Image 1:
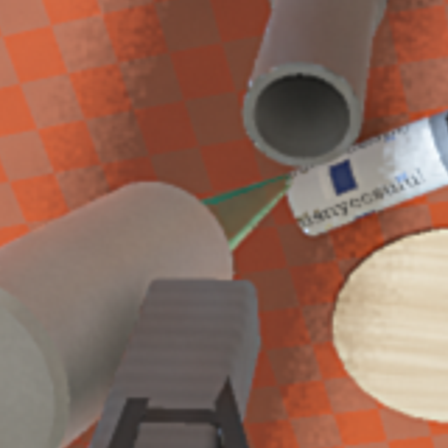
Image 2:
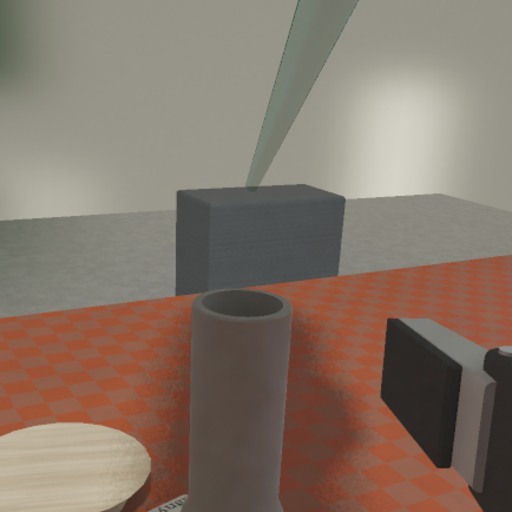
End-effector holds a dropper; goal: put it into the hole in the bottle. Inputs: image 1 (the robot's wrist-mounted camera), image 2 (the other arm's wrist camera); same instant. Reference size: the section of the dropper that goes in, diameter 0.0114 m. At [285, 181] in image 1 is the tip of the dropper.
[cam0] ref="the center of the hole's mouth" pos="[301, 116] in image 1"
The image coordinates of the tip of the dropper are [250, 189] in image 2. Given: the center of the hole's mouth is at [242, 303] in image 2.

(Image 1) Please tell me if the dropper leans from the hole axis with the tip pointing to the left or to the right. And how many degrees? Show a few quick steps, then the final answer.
Tip at [285, 181]
50 mm back along its center line: [147, 269]
If it were straight, that would be at [242, 393]
The difference has a component of 115.8 px to the left
At about 8.1 px/mm, that's 115.8 / 8.1 = 14.3 mm
Its rear end leans asin(14.3 / 50) = 17° that way, so its tip points to the right
Answer: 17° right

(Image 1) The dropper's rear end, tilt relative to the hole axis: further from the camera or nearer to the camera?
Nearer

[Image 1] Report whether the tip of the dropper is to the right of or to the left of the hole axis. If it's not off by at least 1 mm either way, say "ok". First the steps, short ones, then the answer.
Tip at [285, 181], hole at [301, 116]
Gap along the axis ≈ 23.9 mm
Pushed straight in, it lands at [301, 110]
Its miss has a component of 1.9 px to the left
Scale that way ≈ 5.71 px/mm
Offset = 1.9 / 5.71 = 0.3 mm
Answer: ok
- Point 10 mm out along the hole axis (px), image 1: [295, 145]
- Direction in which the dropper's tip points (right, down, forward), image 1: [0.21, -0.32, 0.92]
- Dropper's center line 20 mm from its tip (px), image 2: [290, 91]
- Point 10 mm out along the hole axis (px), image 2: [244, 256]
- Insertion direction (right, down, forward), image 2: [-0.05, 0.92, 0.39]
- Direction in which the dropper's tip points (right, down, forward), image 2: [-0.36, 0.74, 0.57]
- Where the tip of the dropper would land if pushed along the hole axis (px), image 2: [244, 305]

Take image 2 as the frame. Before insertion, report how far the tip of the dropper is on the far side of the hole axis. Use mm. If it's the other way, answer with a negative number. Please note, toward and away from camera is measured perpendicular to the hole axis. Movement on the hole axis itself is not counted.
-1.2

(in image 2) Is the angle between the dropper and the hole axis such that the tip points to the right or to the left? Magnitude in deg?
18° left

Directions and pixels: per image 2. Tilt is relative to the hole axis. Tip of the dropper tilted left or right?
Left
